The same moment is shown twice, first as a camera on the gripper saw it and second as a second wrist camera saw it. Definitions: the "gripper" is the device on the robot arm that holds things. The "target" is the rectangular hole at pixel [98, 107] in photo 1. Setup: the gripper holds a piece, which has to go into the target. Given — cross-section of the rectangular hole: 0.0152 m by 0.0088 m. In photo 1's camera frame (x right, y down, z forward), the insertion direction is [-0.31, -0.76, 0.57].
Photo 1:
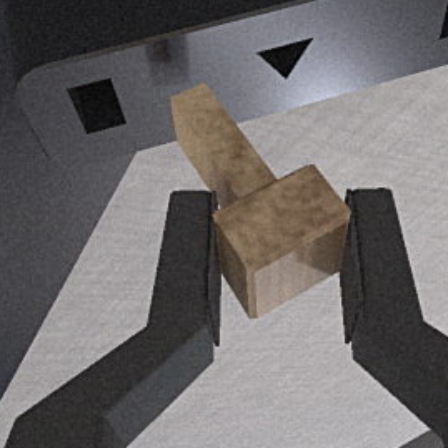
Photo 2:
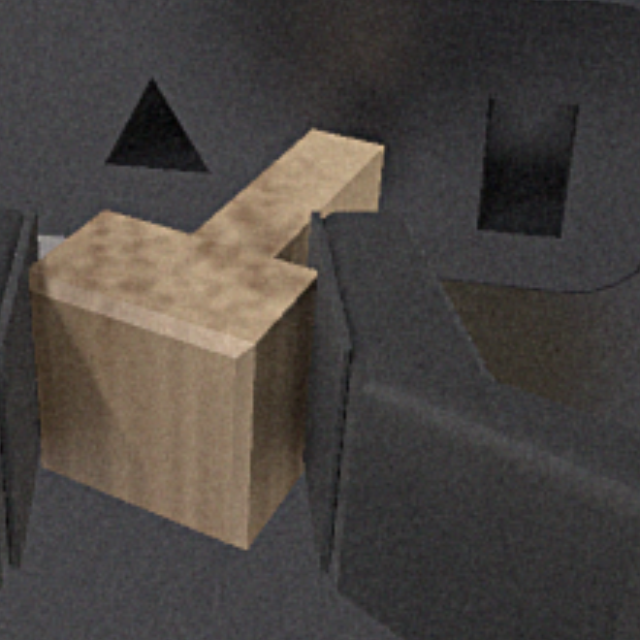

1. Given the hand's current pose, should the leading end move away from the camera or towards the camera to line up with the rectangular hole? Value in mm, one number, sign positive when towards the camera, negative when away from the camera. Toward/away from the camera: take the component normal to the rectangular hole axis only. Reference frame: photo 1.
-1.4
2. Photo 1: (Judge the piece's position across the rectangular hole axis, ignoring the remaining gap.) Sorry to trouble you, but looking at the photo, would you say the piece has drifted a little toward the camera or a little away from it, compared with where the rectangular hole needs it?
toward
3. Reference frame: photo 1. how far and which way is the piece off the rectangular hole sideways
17.6 mm right
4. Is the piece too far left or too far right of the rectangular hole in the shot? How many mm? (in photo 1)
Right, 17.6 mm
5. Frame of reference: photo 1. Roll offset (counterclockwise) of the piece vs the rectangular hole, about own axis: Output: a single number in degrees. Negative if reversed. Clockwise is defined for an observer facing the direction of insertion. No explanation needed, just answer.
-3
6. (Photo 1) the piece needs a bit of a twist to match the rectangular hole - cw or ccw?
ccw
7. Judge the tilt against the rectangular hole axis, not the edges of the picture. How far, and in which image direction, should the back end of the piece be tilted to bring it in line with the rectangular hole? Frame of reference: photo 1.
13° to the left
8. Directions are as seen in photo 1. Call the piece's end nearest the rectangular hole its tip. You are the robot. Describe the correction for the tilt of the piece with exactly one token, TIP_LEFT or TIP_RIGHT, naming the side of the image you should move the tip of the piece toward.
TIP_RIGHT
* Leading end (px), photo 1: (191, 113)
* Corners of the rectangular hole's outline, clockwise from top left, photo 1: (66, 89), (110, 77), (127, 123), (86, 134)
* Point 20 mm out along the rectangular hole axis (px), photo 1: (115, 184)
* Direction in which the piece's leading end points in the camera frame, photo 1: [-0.52, -0.67, 0.53]
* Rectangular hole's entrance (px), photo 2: (525, 170)
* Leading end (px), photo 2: (342, 199)
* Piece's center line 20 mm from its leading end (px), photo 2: (254, 290)
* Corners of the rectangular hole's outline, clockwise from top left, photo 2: (489, 98), (579, 105), (561, 238), (476, 230)
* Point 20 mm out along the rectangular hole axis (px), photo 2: (516, 260)
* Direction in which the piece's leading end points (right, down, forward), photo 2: [0.50, -0.45, 0.74]
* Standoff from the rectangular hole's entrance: 9.0 mm
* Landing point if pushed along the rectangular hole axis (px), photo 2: (356, 164)
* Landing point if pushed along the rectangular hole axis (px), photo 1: (180, 81)
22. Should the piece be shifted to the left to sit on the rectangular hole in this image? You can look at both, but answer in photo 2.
No
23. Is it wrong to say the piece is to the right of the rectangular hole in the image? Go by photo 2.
Yes
